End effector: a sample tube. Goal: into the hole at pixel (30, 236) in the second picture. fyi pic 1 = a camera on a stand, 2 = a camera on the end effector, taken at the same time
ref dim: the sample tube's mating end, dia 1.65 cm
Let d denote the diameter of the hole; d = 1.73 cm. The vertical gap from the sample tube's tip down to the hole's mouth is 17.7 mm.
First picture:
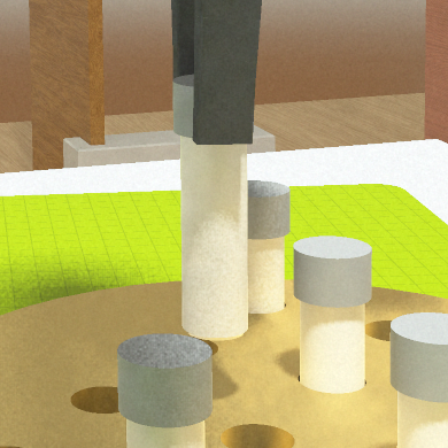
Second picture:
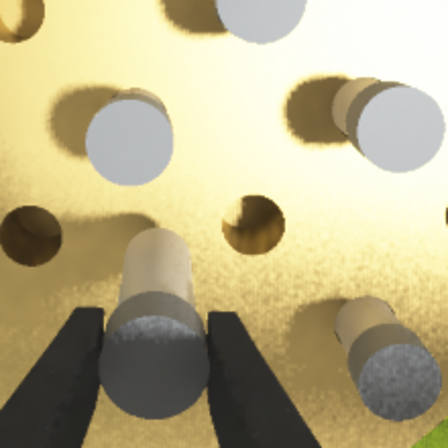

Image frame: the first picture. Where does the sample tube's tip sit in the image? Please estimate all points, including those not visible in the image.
x=215, y=330

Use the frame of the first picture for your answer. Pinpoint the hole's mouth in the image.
x=187, y=347

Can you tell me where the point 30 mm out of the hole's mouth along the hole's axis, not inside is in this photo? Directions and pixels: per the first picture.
x=185, y=243

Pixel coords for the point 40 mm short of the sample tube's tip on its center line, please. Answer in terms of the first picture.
x=213, y=175

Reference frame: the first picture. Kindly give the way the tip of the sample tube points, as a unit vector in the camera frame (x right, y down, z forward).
[0.03, 0.99, 0.13]

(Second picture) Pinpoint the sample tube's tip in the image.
x=157, y=258

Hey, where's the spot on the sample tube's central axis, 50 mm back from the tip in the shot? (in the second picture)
x=155, y=336

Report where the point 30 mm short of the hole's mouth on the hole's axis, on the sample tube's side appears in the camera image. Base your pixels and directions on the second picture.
x=10, y=271

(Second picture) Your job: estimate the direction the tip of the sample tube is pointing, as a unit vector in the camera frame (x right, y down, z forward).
[-0.01, -0.20, 0.98]

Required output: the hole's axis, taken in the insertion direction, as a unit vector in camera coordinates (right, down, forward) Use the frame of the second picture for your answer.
[-0.01, -0.20, 0.98]

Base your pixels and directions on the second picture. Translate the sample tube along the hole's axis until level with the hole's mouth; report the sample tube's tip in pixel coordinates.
x=158, y=238

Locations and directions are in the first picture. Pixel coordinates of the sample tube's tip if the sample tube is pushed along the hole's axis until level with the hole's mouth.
x=215, y=397

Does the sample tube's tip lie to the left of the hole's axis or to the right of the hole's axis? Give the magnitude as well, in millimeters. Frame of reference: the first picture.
right, 7.4 mm

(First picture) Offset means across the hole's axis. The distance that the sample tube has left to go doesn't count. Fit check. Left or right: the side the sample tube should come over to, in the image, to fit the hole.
Left
